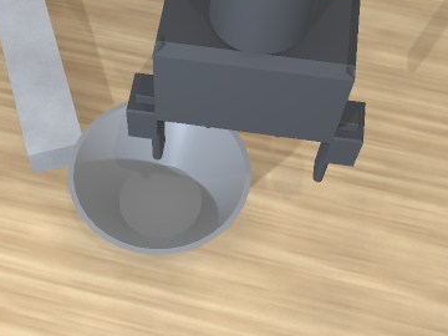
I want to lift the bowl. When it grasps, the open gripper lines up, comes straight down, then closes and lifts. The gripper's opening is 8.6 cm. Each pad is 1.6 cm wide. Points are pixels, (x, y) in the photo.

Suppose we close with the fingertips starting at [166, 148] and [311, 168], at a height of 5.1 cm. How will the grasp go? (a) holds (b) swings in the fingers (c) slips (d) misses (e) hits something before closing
d
